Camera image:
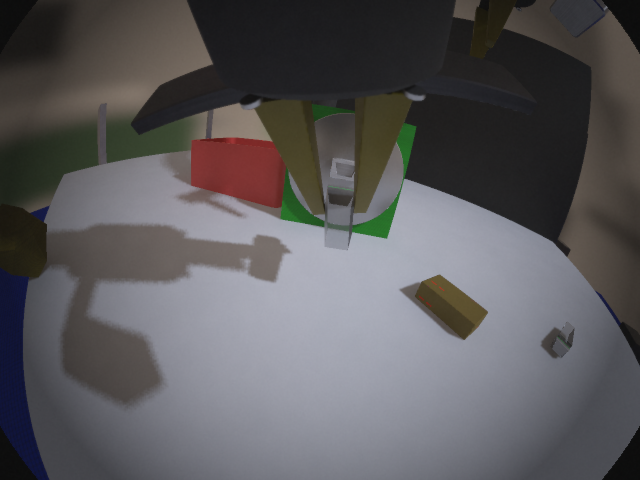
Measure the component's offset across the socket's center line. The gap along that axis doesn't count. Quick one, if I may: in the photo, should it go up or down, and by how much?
Up, 5.2 mm
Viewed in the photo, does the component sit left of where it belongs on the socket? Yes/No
Yes
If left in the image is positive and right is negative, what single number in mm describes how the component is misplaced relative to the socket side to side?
+4.2 mm
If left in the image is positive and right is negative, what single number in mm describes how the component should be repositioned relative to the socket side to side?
-4.2 mm
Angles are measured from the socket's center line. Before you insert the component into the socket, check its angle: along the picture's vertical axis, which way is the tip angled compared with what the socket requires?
Up
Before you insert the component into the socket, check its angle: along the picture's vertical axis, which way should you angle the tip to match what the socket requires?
Down
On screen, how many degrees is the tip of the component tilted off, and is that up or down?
11°, up
